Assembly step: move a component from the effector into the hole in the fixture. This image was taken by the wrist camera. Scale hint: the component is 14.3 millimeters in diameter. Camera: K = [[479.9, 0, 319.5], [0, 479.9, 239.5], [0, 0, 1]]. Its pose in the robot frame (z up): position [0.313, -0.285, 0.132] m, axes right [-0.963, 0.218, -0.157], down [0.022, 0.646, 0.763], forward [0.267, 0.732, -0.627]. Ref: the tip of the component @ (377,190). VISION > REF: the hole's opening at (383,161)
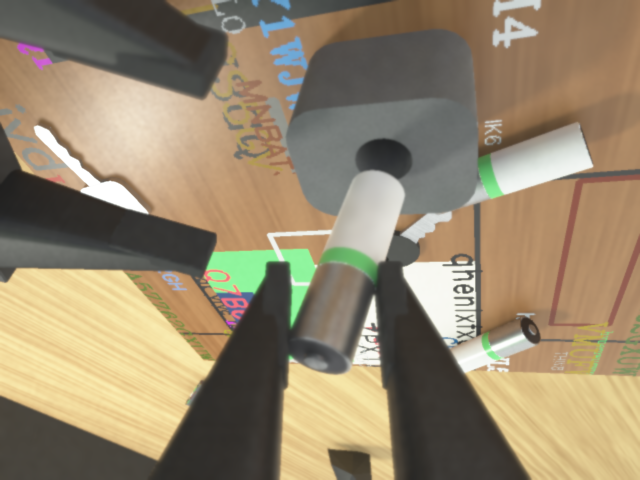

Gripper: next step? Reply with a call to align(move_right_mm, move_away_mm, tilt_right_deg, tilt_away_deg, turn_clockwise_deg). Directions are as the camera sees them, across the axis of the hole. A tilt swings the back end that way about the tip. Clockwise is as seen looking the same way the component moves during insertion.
align(0.6, -3.9, 10, 0, 0)
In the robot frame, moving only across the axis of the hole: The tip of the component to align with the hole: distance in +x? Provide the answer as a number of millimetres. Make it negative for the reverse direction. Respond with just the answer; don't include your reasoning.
-1.4
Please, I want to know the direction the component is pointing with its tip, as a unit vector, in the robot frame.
[-0.16, 0.03, -0.99]
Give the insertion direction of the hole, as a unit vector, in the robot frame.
[0.00, 0.00, -1.00]
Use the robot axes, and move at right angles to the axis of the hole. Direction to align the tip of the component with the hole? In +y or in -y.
-y
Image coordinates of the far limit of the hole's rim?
(381,182)
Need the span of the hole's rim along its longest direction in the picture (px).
57
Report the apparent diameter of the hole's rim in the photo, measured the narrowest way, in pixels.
44
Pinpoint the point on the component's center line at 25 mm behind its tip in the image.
(351,263)
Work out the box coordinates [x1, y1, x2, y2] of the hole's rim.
[355, 138, 412, 182]
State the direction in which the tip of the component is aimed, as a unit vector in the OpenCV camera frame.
[0.32, -0.74, 0.60]
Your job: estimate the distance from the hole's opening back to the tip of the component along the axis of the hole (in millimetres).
7.4
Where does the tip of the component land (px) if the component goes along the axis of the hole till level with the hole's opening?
(380,171)
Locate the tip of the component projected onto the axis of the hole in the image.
(381,180)
